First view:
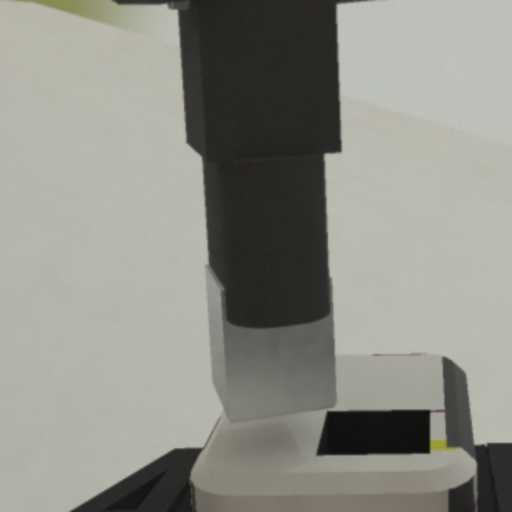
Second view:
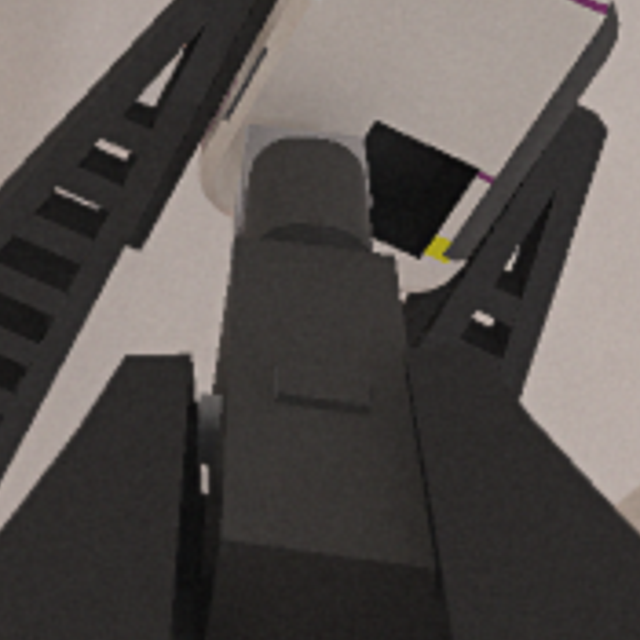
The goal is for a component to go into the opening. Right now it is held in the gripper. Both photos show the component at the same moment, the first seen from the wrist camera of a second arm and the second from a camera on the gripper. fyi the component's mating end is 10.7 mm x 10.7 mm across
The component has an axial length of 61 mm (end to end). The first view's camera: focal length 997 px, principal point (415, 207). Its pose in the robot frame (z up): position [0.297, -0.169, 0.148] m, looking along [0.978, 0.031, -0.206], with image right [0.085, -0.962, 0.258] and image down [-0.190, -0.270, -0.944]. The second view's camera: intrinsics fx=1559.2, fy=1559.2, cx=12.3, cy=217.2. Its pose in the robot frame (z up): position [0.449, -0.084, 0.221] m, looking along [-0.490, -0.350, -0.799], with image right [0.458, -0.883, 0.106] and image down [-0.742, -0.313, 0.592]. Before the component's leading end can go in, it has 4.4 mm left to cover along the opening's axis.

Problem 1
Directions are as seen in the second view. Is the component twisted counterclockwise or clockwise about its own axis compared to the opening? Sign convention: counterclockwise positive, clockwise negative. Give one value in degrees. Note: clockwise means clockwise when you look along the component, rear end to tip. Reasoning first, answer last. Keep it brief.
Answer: Across its tip, its midline runs from (242, 172) to (350, 185)
Matched to the opening, that would run from (247, 156) to (344, 200)
So it's rolled about 20° counterclockwise
=> +20

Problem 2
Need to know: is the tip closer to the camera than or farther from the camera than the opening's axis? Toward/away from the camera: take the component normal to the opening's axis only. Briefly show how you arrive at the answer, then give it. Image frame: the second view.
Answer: The second view: tip at (296, 178), opening at (398, 191)
The first view: tip at (272, 397), opening at (375, 431)
Let g be the gap along the axis, d the offset away from the second view's camera, and s the offset to the right in the second view
s ≈ -9.3 mm
In the second view it looks -2.5 mm out along the axis: 0.47 g + 0.88 d + 0.06 s = -2.5
In the first view it looks 3.8 mm out along the axis: 0.92 g - 0.34 d + 0.2 s = 3.8
Solving: g = 4.5 mm, d = -4.6 mm
=> Closer

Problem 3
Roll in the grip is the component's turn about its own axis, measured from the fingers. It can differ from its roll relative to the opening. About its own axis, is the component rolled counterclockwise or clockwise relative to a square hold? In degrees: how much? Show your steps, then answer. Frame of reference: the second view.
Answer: Across its tip, its midline runs from (242, 172) to (350, 185)
Square in the fingers, that would run from (241, 181) to (351, 176)
So it's rolled about 10° clockwise
=> 10° clockwise
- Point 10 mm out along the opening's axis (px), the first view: (373, 339)
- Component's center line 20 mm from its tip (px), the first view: (263, 205)
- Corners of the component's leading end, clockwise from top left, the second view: (249, 124), (359, 136), (342, 231), (235, 219)
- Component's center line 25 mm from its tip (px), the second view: (300, 321)
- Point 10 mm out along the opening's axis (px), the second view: (405, 242)
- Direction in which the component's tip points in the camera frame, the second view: [0.14, -0.48, 0.86]
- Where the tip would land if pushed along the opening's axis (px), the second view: (295, 157)
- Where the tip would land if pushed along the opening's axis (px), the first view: (275, 437)
